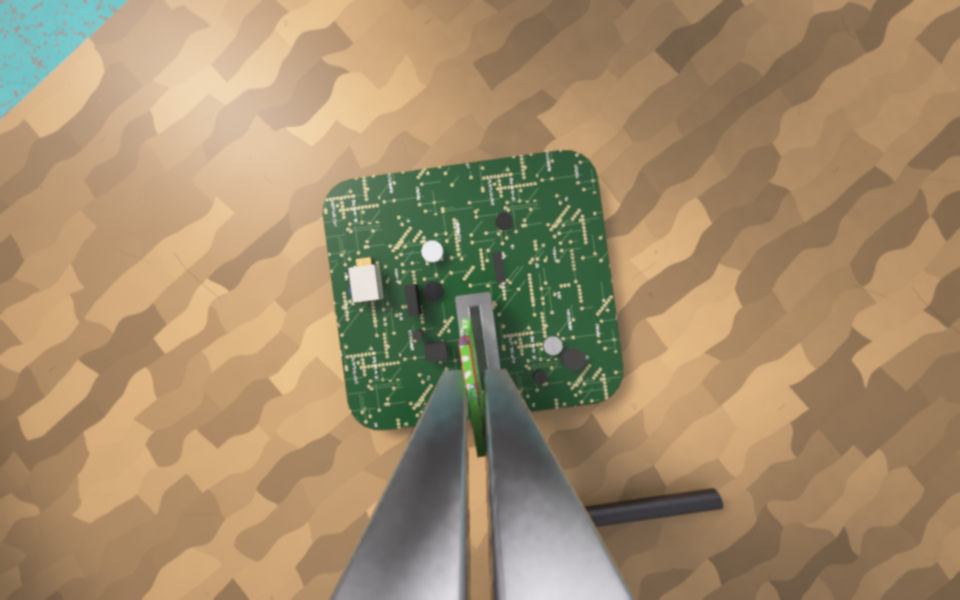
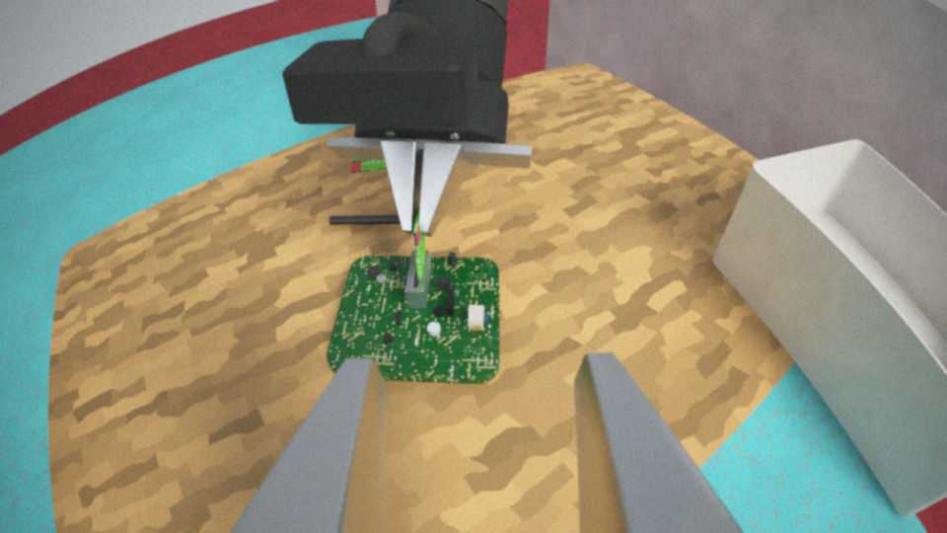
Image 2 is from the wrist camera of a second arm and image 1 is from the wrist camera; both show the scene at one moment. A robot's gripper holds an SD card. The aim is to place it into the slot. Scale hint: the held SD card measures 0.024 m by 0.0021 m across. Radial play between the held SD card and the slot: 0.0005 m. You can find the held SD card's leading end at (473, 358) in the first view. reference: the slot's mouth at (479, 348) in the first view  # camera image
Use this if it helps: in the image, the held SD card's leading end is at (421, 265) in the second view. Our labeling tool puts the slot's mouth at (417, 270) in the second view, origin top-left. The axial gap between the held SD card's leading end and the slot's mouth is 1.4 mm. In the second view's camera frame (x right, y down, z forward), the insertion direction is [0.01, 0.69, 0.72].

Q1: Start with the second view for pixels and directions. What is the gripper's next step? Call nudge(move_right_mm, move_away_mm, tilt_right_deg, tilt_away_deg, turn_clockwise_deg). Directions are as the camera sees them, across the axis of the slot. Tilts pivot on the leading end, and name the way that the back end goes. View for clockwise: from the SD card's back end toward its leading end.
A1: nudge(-2.7, -1.7, -1, -6, 1)
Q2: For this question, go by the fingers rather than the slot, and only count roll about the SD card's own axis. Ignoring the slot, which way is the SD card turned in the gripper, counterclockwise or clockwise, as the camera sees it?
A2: It's turned counterclockwise in the gripper.
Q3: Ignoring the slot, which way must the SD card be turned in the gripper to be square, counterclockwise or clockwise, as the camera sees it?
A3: It must be turned clockwise in the gripper.
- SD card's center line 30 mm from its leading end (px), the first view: (473, 398)
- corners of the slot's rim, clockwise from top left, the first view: (469, 307), (479, 305), (490, 390), (480, 391)
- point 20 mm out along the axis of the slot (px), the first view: (480, 361)
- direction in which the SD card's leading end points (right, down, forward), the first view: [0.01, -0.11, 0.99]
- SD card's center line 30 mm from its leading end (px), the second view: (417, 222)
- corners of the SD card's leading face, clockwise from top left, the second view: (422, 252), (425, 252), (421, 279), (417, 279)
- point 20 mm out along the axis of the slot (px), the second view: (414, 244)
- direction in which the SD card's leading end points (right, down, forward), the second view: [0.00, 0.76, 0.65]
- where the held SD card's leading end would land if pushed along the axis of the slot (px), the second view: (422, 267)
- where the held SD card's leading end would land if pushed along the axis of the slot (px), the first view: (473, 357)
